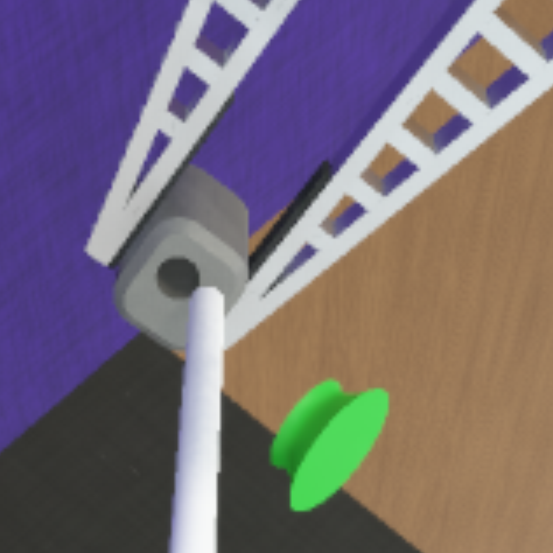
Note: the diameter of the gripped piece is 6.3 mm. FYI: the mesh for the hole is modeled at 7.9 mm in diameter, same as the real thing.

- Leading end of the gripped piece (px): (207, 303)
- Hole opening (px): (178, 278)
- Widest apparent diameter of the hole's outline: 44 px
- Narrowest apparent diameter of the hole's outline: 42 px
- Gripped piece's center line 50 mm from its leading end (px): (198, 443)
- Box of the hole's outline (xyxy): [156, 256, 200, 299]
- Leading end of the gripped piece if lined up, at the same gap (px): (177, 283)
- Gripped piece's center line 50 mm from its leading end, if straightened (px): (198, 443)
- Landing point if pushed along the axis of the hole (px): (207, 297)
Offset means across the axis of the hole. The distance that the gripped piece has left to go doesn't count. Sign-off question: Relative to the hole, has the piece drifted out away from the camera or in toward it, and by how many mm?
Out away from the camera, 3.0 mm
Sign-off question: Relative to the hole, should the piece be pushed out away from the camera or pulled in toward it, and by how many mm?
In toward the camera, 3.0 mm
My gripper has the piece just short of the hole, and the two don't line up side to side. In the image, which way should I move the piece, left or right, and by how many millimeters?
Left, 5.5 mm
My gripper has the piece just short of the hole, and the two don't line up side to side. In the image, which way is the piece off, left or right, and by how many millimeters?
Right, 5.5 mm
